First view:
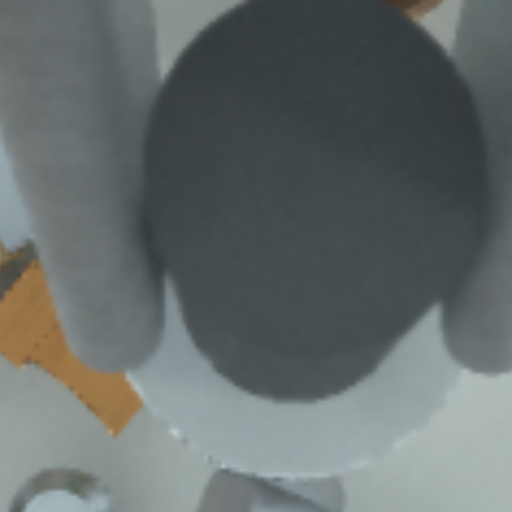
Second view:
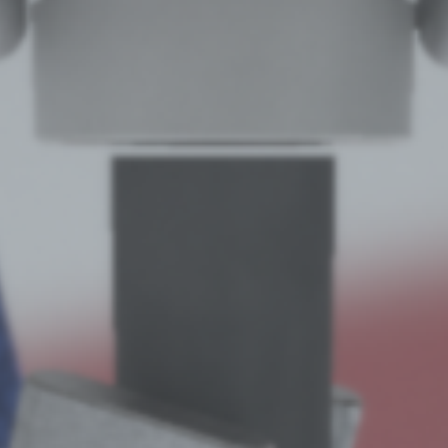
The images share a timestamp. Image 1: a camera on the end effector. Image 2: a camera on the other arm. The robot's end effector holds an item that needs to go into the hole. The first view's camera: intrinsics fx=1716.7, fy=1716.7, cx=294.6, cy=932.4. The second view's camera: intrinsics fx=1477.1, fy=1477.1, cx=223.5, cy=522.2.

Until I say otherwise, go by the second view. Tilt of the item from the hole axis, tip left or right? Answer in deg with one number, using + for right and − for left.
0
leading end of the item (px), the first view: x=295, y=275
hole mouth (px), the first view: x=295, y=277
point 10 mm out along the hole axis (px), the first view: x=298, y=260
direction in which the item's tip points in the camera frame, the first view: [-0.02, -0.25, 0.97]
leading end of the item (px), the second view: x=223, y=155
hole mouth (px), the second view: x=223, y=143
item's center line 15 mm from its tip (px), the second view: x=223, y=334
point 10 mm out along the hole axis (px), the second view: x=223, y=264
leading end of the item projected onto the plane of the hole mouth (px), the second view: x=223, y=143
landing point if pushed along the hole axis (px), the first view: x=295, y=277
